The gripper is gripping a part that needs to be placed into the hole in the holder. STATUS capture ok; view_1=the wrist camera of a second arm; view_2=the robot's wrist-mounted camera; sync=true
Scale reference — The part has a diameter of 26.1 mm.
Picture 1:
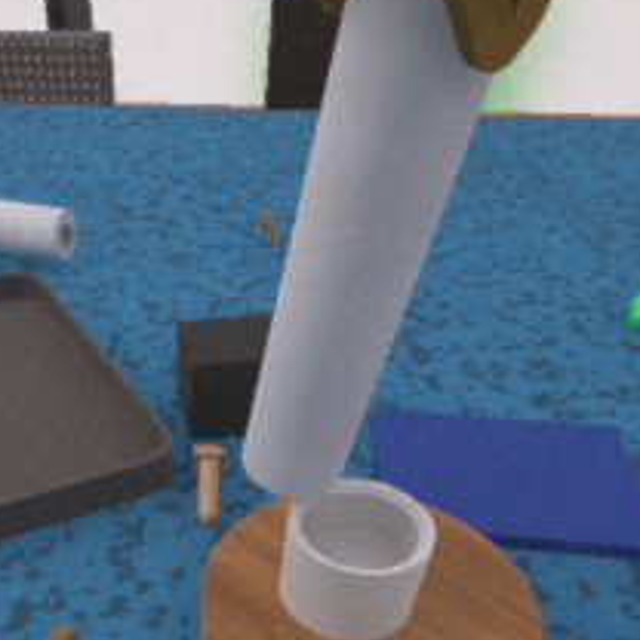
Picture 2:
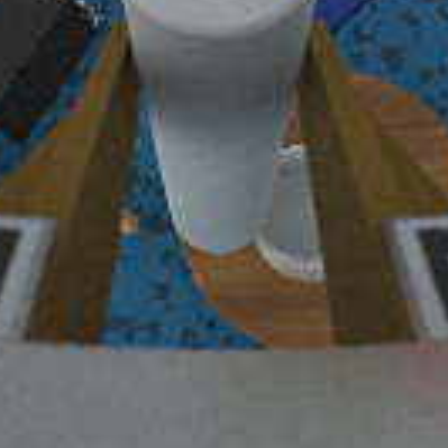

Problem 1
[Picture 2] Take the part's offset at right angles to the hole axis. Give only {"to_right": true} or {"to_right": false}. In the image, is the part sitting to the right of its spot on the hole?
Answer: {"to_right": false}
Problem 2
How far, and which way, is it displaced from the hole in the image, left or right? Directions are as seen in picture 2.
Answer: 24 mm left
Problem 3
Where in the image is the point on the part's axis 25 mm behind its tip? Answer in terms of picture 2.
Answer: (218, 182)
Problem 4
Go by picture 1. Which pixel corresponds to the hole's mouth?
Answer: (361, 523)
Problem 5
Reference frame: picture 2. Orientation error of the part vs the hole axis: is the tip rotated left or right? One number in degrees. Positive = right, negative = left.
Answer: -8
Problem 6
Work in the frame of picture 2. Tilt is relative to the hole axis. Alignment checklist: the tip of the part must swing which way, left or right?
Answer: right
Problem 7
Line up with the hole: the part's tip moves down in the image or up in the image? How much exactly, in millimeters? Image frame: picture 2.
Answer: 0 mm
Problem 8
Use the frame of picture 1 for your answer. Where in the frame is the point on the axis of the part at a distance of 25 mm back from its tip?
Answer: (315, 384)
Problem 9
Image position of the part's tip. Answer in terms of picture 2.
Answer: (218, 206)
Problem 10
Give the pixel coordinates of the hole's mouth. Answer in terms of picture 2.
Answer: (309, 205)
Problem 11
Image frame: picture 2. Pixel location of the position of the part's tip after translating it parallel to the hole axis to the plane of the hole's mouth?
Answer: (221, 210)
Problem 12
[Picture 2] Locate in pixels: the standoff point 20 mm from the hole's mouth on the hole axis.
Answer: (305, 189)
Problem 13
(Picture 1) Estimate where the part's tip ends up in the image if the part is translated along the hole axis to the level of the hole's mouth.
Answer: (289, 478)
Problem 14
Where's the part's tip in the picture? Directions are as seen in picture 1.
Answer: (291, 463)
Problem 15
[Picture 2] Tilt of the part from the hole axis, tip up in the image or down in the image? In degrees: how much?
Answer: 1° down
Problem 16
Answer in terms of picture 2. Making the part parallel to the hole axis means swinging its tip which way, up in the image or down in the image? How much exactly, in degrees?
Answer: 1° up
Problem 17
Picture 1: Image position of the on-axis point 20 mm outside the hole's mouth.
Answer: (376, 457)
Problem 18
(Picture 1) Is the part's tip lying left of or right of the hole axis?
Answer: left
